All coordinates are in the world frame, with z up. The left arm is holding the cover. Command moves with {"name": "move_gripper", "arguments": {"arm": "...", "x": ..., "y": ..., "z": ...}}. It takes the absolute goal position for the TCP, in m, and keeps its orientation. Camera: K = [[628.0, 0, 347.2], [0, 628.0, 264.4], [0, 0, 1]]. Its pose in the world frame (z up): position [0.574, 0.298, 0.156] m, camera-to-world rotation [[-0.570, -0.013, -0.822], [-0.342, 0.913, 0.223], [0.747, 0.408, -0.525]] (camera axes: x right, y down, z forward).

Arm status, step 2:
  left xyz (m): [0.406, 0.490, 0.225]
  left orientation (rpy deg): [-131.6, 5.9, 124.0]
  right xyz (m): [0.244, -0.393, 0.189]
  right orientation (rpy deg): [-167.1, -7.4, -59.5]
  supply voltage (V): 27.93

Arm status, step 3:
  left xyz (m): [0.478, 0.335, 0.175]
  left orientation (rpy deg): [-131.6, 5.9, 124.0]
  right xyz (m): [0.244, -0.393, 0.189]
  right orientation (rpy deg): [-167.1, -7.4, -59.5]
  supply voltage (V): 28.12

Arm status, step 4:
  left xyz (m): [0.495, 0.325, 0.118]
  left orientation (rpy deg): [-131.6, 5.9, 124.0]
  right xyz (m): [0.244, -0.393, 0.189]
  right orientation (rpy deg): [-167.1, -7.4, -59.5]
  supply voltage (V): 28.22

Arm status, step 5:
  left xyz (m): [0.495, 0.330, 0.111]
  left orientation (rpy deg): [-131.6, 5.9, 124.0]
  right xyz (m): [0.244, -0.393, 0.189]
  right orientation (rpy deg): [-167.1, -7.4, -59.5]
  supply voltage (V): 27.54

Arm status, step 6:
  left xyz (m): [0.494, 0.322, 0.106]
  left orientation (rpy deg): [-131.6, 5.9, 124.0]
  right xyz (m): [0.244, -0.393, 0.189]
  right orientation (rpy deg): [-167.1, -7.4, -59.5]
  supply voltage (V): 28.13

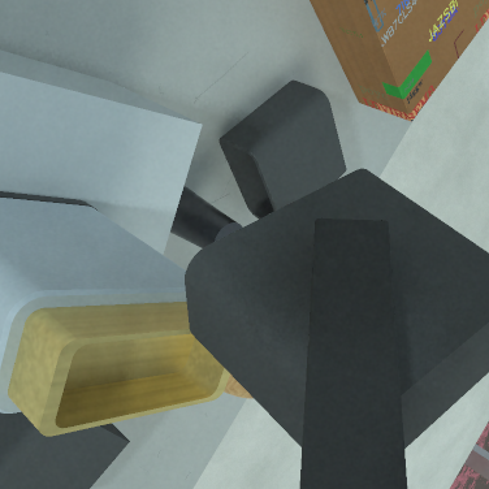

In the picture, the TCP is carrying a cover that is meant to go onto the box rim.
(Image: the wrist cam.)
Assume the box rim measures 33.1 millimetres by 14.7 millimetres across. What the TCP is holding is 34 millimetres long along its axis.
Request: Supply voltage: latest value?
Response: 28.13 V
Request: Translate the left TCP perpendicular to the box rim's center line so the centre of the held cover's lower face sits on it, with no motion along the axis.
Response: {"name": "move_gripper", "arguments": {"arm": "left", "x": 0.510, "y": 0.344, "z": 0.106}}
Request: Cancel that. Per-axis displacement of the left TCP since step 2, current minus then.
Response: [0.088, -0.168, -0.119]
